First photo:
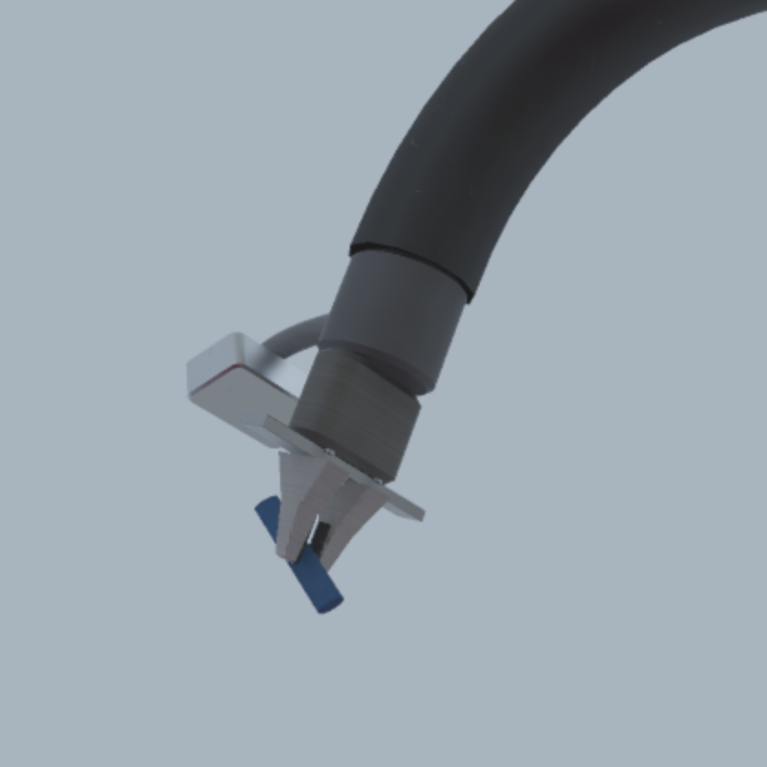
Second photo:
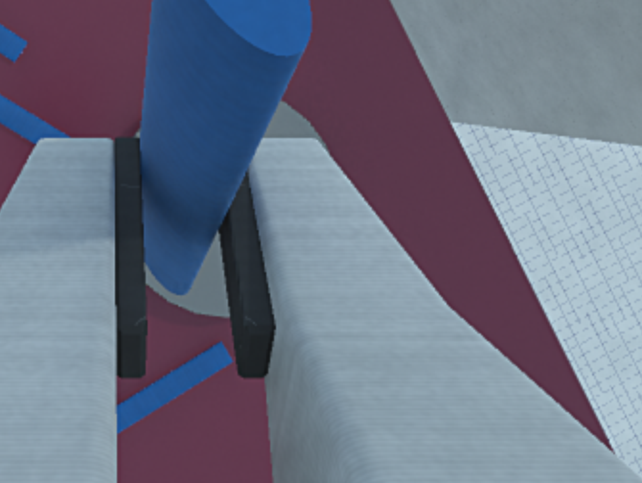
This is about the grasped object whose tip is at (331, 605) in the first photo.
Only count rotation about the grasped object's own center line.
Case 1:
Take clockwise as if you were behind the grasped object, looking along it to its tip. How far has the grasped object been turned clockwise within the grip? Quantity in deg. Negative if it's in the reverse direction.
-26

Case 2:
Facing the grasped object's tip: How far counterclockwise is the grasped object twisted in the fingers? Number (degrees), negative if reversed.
-26
